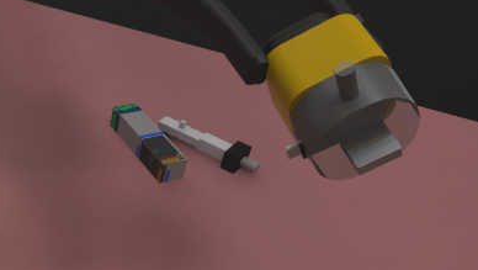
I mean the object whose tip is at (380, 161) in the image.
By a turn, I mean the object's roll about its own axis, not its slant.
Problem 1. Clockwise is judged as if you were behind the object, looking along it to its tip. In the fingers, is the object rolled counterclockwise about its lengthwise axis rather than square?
No
